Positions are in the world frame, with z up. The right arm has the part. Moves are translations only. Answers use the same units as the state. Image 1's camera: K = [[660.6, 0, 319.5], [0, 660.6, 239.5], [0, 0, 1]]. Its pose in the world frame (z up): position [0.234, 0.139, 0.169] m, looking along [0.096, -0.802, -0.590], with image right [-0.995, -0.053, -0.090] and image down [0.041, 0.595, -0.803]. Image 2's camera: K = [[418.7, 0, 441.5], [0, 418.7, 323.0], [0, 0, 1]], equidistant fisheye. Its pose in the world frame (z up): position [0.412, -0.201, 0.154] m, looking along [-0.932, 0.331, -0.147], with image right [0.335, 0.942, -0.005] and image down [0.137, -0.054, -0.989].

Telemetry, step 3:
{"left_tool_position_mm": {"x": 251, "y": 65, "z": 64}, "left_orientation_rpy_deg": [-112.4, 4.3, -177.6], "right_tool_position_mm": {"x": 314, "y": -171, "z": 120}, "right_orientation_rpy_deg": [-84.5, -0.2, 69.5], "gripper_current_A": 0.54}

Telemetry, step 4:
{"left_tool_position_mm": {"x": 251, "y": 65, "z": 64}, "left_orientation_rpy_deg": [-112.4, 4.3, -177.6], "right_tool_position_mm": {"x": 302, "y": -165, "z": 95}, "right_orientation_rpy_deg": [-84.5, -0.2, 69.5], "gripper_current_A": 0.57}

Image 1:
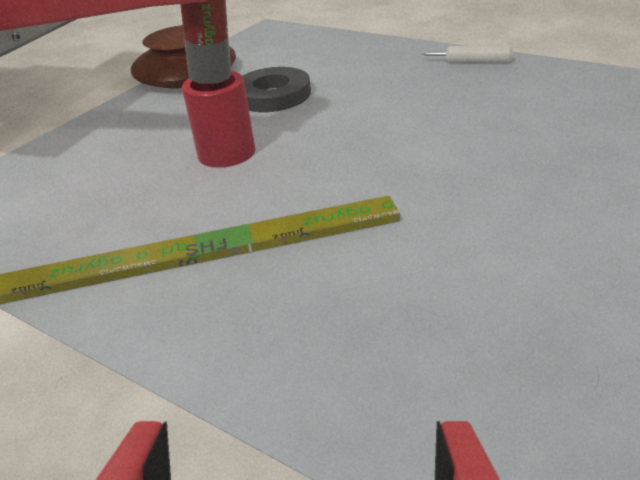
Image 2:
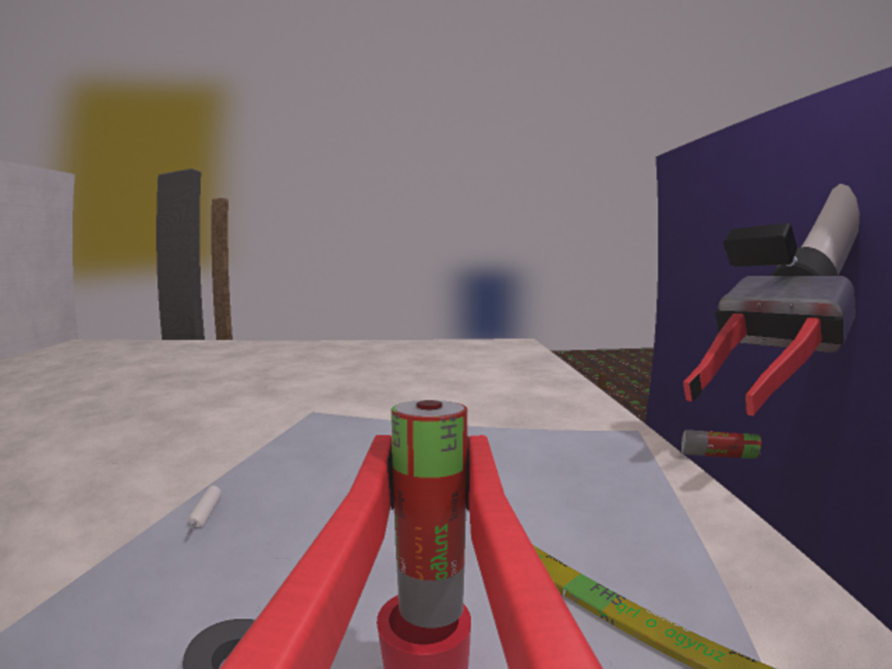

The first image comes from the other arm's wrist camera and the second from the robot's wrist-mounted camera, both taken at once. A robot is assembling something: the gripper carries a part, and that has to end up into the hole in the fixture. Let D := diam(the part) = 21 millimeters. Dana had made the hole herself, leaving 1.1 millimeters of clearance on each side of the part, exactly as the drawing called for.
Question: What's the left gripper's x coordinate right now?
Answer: 251 mm
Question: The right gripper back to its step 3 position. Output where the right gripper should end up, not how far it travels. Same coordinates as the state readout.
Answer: {"x": 314, "y": -171, "z": 120}
